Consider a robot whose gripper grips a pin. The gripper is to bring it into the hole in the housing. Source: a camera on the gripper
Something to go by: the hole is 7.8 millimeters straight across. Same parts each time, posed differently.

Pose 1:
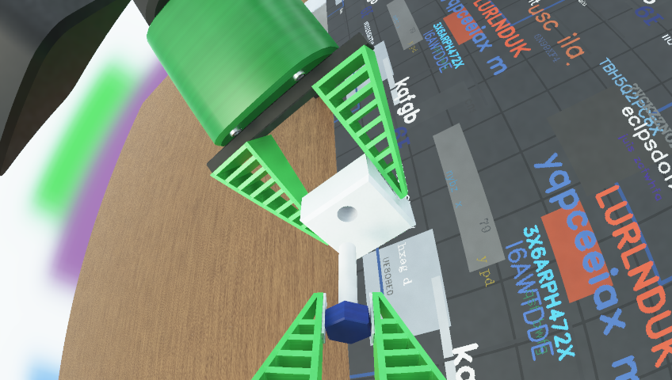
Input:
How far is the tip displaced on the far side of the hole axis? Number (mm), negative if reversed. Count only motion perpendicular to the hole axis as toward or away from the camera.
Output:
8

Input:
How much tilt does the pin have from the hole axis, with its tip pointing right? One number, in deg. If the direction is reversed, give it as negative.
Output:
2

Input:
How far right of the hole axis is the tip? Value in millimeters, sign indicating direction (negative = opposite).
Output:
-1

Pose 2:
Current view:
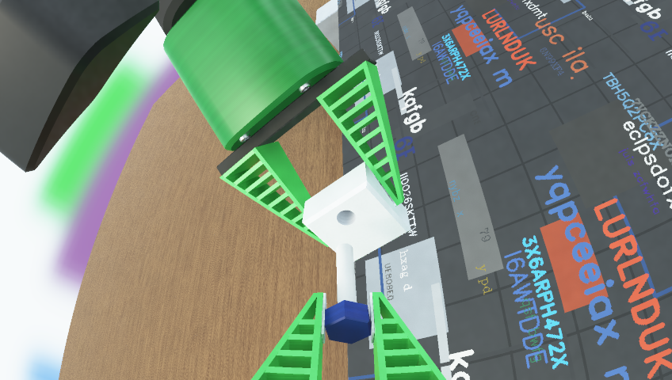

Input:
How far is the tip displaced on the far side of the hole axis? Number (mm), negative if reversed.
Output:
1

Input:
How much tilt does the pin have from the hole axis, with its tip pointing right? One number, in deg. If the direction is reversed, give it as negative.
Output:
-2

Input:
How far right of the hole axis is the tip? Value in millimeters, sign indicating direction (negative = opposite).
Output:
-1

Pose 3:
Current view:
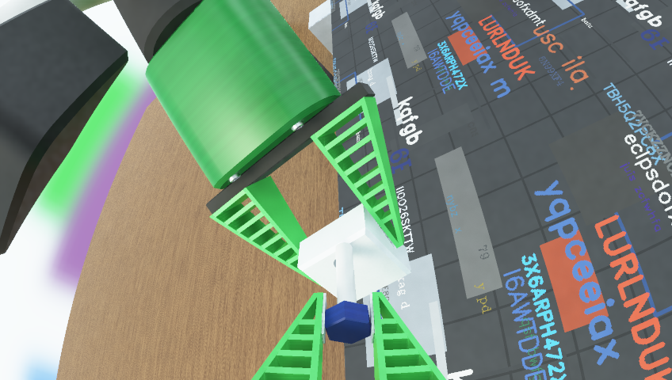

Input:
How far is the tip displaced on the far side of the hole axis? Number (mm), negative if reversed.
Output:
-8

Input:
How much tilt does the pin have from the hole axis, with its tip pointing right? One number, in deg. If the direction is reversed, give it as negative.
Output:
-1

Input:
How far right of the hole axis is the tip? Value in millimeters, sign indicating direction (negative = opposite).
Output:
0
